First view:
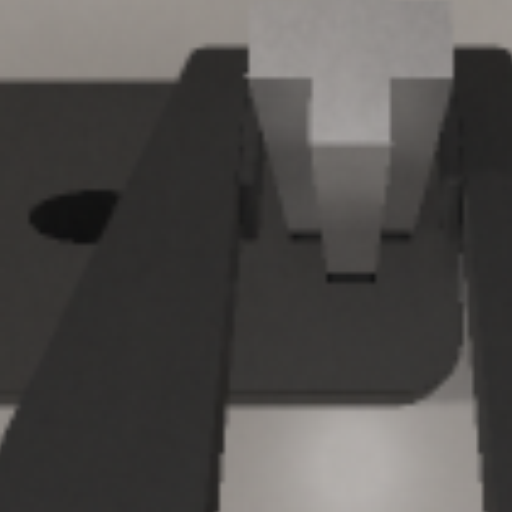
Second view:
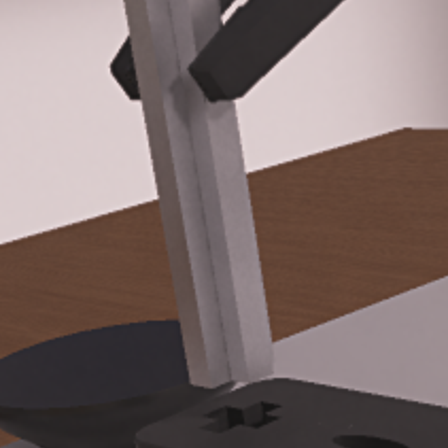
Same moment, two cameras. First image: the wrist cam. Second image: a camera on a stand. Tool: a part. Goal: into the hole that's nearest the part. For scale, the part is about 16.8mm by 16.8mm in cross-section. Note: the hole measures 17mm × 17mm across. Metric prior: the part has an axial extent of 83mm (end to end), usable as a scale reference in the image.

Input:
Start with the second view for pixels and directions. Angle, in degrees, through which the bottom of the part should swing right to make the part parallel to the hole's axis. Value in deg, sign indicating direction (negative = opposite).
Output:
0
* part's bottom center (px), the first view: (351, 205)
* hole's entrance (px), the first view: (351, 216)
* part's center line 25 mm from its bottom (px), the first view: (351, 171)
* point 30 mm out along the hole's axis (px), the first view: (351, 177)
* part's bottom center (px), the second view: (233, 373)
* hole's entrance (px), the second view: (241, 416)
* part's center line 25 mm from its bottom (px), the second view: (213, 249)
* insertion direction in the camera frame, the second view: [0.13, 0.92, 0.36]
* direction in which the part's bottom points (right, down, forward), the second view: [0.13, 0.92, 0.36]
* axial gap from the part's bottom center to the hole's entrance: 9.2 mm
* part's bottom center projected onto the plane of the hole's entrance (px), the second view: (240, 417)
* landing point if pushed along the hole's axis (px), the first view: (351, 216)
